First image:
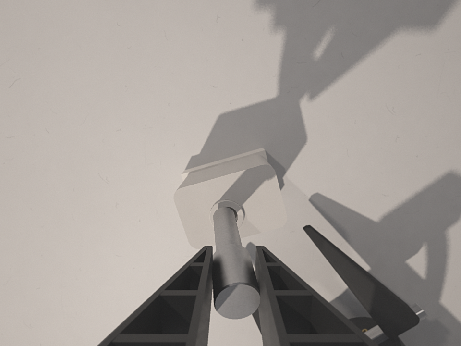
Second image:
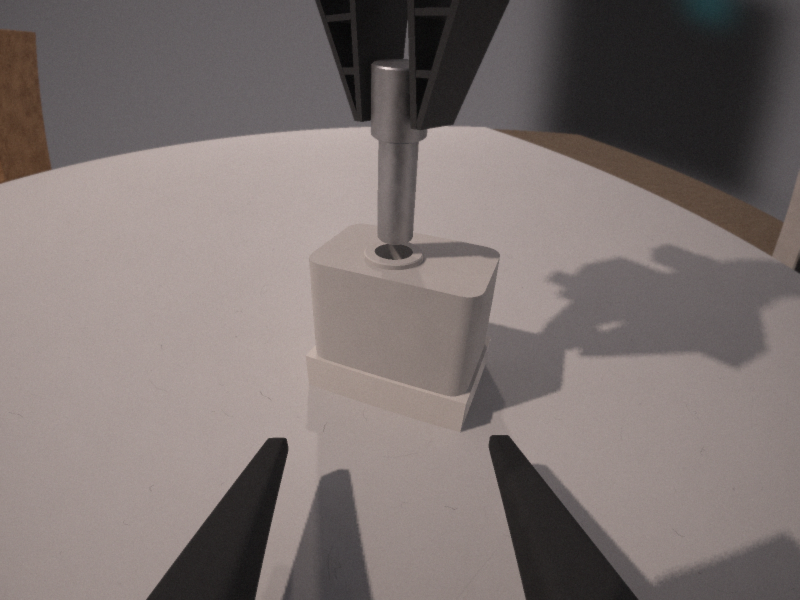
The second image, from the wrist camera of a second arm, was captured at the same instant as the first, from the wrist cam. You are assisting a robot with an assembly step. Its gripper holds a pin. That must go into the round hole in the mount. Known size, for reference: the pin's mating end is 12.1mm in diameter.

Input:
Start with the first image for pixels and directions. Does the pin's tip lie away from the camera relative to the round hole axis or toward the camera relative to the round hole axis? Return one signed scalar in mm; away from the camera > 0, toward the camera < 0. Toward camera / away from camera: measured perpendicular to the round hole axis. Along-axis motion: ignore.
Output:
-2.2

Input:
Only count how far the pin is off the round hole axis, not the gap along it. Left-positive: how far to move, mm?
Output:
-1.6 mm

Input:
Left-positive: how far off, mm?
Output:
1.6 mm

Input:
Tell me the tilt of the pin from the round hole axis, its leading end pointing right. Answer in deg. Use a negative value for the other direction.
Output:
-6.5

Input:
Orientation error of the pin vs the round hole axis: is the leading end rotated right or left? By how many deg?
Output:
6.5° left

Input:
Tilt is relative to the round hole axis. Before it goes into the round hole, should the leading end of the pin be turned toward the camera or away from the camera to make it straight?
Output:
away

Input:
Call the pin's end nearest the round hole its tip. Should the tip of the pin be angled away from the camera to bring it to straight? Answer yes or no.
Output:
yes
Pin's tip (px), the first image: [223, 216]
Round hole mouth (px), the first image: [226, 217]
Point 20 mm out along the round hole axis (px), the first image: [226, 232]
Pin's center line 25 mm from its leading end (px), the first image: [228, 243]
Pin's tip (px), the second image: [395, 234]
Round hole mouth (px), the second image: [393, 251]
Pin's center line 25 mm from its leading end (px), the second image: [397, 168]
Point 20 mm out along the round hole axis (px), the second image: [395, 195]
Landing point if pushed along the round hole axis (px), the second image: [394, 248]
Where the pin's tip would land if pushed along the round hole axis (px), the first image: [224, 213]
